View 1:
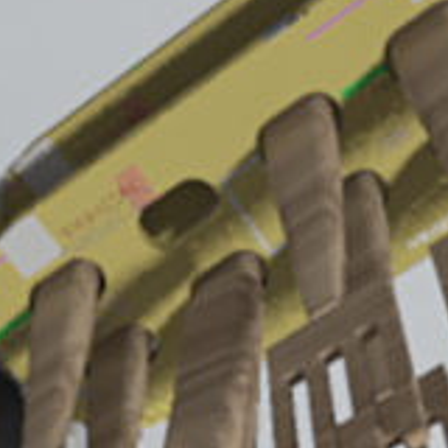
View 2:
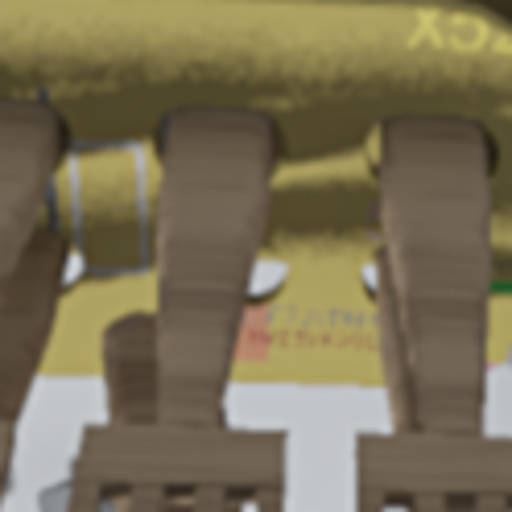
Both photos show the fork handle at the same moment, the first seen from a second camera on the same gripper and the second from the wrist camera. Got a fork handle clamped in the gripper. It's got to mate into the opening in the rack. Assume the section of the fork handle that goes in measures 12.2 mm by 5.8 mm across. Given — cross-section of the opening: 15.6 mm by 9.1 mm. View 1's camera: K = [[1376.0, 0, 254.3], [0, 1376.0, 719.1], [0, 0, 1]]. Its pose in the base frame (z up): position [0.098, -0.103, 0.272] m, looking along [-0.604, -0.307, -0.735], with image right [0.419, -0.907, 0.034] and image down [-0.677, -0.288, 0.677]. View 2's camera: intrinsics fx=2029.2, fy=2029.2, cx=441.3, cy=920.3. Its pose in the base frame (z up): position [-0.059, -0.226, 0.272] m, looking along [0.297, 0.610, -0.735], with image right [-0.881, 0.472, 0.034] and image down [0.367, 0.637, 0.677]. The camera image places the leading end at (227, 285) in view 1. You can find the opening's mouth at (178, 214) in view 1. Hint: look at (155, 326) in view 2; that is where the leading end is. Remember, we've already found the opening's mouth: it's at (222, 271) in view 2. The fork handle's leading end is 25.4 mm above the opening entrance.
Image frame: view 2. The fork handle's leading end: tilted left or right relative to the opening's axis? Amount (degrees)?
7.2° left
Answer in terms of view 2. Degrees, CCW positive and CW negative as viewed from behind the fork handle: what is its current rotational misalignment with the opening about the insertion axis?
-4.5°
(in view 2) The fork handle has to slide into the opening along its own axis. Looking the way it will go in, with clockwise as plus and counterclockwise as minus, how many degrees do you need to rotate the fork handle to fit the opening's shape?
-4.5°
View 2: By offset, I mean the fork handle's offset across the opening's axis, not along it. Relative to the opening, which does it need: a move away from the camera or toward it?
away
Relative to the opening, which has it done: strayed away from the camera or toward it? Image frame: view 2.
toward
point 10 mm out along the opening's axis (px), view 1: (178, 239)
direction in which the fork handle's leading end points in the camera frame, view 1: [0.07, -0.73, 0.68]
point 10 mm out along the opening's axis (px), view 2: (218, 309)
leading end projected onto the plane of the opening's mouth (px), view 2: (170, 227)
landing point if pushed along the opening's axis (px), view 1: (224, 220)
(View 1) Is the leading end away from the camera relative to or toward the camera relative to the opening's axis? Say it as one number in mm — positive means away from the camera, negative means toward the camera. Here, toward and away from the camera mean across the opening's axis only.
1
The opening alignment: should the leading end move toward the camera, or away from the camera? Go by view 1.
toward
